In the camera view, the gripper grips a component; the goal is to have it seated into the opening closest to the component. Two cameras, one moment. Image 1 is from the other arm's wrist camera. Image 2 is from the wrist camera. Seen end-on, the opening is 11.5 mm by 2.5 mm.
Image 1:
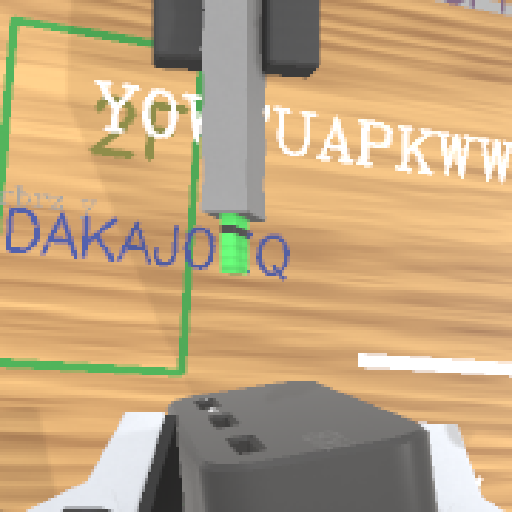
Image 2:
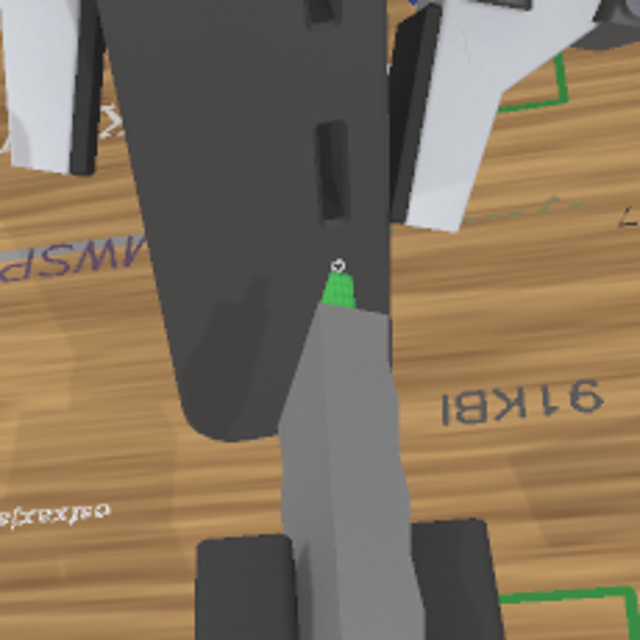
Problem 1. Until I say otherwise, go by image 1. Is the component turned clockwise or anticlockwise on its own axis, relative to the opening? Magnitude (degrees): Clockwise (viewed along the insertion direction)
18.9 degrees clockwise

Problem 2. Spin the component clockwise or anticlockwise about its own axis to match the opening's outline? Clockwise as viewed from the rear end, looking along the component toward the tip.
anticlockwise

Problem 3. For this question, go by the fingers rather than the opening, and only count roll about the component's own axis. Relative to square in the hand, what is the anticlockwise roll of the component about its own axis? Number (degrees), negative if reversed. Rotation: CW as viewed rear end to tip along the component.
-18.9

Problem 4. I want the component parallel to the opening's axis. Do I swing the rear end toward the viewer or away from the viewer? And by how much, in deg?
0.8 degrees toward

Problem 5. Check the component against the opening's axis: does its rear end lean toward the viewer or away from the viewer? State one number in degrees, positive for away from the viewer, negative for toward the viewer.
0.8

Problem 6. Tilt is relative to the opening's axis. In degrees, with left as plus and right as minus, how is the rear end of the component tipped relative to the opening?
-7.5°

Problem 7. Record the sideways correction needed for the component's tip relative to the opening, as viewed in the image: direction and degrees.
Right, 7.5°

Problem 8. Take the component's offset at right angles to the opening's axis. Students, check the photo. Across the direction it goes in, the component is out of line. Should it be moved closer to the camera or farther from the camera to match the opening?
Closer
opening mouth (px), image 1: (223, 420)
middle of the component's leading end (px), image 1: (234, 273)
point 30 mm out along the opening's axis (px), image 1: (196, 213)
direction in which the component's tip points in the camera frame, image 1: [0.00, 1.00, 0.01]
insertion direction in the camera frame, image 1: [0.12, 0.99, 0.03]
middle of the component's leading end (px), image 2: (326, 317)
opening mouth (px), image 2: (332, 175)
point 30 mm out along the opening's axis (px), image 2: (391, 356)
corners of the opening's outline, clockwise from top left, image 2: (318, 127), (341, 123), (346, 220), (324, 224)
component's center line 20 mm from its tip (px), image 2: (336, 462)
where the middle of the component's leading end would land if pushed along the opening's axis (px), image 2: (292, 196)
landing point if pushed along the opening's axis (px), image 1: (252, 414)
